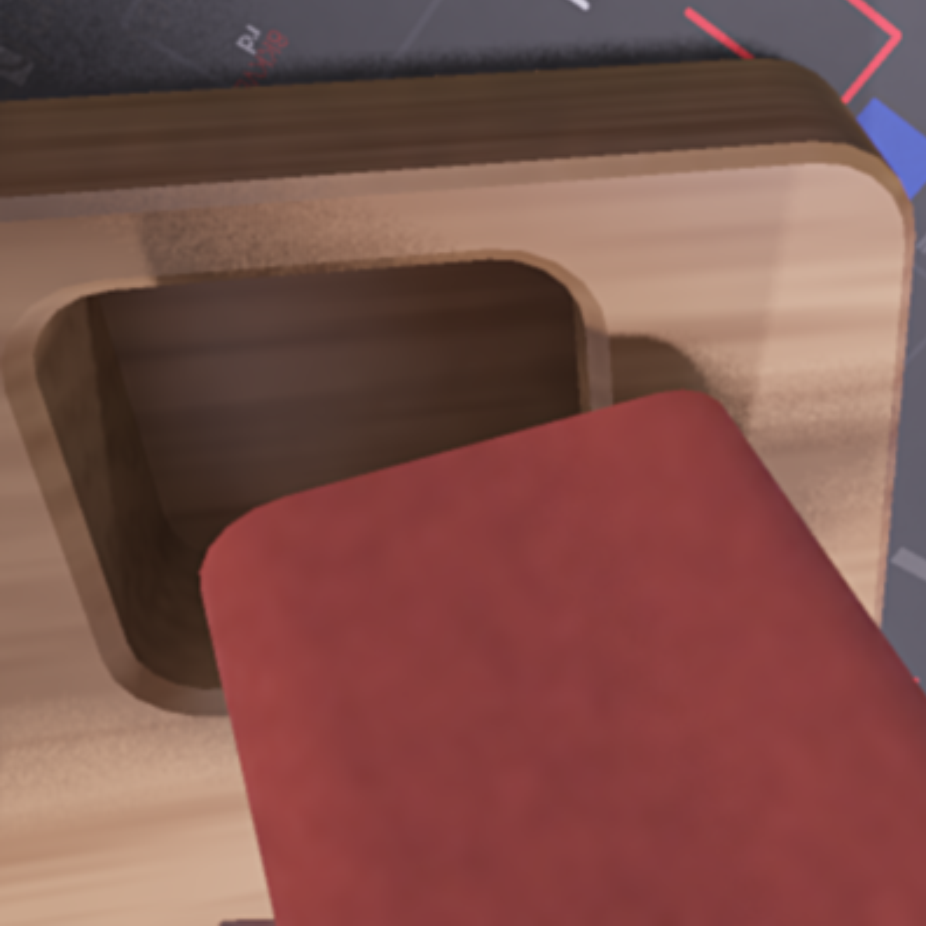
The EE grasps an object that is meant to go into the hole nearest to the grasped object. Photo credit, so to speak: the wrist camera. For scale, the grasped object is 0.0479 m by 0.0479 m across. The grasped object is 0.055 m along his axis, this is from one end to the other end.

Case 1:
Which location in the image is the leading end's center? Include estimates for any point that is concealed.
(497, 616)

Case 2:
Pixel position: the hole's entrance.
(346, 503)

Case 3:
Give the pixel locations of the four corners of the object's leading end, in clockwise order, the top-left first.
(193, 522), (723, 375), (706, 681), (294, 835)

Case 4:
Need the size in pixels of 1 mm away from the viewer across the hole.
8.1

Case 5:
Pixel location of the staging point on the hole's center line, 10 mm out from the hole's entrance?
(340, 571)

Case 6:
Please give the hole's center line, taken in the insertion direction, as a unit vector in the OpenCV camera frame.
[-0.20, -0.53, 0.83]

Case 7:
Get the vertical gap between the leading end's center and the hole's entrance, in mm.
9.7 mm

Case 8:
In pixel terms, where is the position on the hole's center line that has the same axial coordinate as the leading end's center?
(340, 569)

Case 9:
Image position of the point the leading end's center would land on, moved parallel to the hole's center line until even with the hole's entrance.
(494, 551)

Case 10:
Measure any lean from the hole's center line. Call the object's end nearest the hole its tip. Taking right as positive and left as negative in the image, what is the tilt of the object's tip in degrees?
-16°

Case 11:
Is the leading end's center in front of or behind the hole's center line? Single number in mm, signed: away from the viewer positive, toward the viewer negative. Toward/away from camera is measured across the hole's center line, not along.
6.3

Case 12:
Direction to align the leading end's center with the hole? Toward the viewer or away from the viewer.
toward

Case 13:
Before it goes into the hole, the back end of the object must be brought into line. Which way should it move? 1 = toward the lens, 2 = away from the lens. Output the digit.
1

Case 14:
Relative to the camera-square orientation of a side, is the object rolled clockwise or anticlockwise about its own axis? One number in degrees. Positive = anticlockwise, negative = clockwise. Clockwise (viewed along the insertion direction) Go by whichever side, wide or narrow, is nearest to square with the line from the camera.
-11

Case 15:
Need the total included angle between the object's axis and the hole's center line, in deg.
17 deg
